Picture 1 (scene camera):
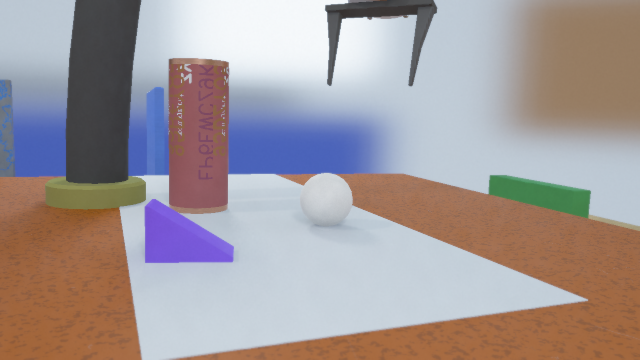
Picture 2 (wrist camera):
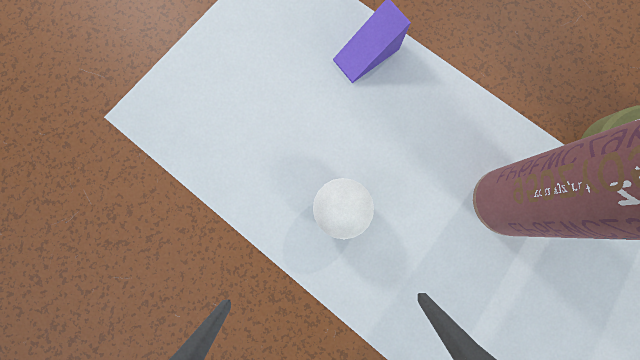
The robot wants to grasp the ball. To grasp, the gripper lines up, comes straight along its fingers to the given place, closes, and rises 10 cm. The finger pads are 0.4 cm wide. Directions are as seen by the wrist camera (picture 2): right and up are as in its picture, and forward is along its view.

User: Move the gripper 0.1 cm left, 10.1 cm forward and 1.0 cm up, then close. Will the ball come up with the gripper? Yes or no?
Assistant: No
